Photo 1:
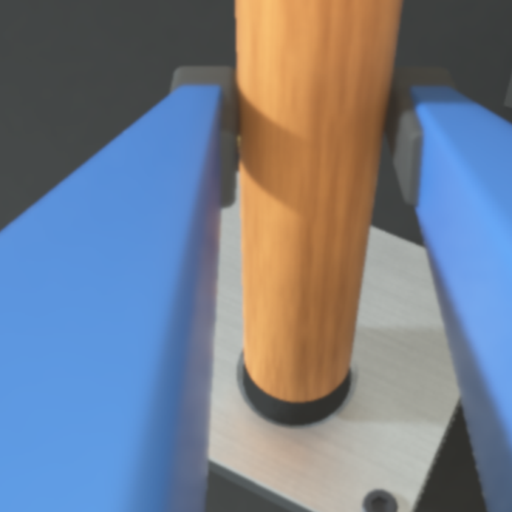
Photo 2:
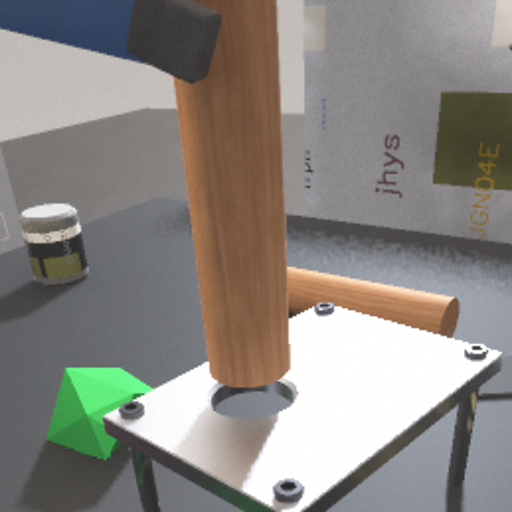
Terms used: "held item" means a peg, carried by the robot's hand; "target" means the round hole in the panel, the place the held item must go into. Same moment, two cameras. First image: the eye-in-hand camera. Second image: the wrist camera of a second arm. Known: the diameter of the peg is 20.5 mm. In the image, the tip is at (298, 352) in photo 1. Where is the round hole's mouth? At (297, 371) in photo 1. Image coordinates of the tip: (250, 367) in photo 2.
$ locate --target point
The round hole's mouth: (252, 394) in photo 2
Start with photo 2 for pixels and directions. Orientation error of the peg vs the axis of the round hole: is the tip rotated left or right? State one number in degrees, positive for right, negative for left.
0
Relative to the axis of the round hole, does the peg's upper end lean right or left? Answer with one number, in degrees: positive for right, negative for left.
0
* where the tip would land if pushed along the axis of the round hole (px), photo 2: (251, 394)
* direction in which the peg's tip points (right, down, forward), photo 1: [-0.04, 0.67, 0.74]
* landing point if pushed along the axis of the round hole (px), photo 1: (297, 371)
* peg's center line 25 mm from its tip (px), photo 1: (302, 279)
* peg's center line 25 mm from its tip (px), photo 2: (242, 268)
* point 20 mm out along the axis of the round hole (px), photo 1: (299, 317)
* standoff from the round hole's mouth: 7.7 mm
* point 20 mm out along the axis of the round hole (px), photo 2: (246, 321)
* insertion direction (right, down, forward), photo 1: [-0.04, 0.67, 0.74]
